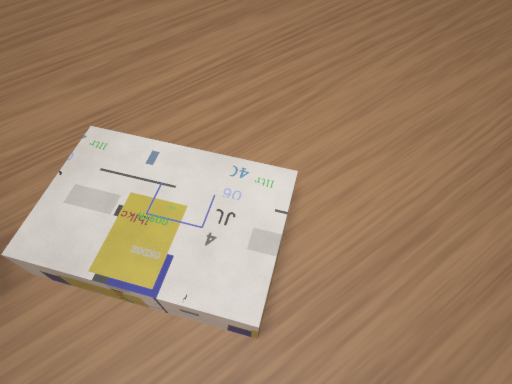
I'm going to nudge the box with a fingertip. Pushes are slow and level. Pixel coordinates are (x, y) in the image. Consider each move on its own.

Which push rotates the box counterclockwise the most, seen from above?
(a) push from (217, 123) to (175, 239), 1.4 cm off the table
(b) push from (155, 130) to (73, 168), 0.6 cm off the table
(b)

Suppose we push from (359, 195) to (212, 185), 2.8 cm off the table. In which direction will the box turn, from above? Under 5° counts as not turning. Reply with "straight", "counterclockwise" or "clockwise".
counterclockwise

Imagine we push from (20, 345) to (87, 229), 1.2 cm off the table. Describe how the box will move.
It slides, and turns clockwise by about 30° (seen from above).

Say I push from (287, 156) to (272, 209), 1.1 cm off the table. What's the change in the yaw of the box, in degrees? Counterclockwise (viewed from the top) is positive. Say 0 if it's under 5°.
-22

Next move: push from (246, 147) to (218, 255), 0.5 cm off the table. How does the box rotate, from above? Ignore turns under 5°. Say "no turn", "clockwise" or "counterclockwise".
clockwise
